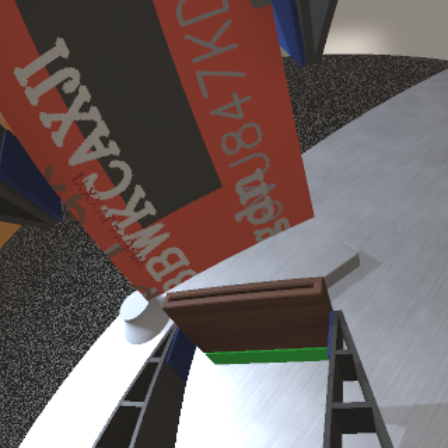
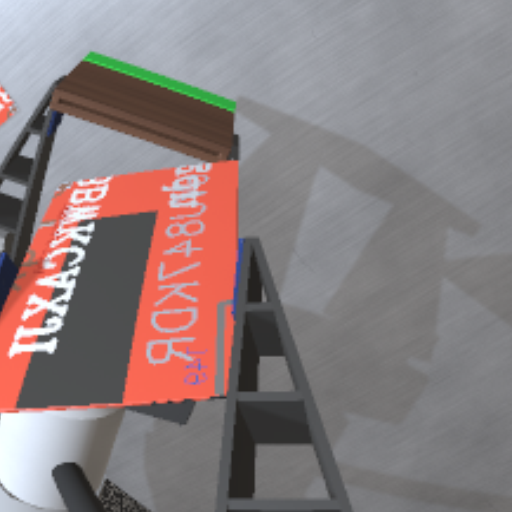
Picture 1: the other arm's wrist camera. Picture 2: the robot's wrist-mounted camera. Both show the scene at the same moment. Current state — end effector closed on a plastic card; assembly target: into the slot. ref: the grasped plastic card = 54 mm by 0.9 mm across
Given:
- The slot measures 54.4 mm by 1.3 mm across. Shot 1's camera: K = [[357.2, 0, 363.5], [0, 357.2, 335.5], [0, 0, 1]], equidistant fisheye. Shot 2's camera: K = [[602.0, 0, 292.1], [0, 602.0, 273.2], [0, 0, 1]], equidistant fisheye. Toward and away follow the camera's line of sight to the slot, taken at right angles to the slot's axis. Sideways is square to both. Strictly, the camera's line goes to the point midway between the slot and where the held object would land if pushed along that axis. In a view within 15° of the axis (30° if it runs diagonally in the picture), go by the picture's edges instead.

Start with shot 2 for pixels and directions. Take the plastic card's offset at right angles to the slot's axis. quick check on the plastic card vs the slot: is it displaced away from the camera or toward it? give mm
away from the camera, 3.0 mm
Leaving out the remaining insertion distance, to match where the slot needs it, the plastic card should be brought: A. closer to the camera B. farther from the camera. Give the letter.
A
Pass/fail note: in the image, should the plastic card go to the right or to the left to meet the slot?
To the left
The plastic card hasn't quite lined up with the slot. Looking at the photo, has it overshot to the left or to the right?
It has overshot to the right.
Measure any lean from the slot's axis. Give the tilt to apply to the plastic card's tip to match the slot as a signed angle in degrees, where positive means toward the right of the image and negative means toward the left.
+2.3°
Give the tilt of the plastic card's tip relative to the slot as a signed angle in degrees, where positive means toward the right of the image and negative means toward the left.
-2.3°
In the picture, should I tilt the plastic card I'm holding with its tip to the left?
No
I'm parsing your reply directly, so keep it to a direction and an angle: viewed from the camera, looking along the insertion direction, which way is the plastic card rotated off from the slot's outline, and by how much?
counterclockwise 28.7°
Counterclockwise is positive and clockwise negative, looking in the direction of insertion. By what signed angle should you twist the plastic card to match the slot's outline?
-28.7°
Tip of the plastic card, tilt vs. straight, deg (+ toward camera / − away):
2.3°
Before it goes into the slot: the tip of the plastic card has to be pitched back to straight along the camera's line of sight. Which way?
Away from the lens
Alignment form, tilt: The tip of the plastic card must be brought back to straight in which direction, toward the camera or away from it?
The tip must be brought back 2.3° away from the camera.
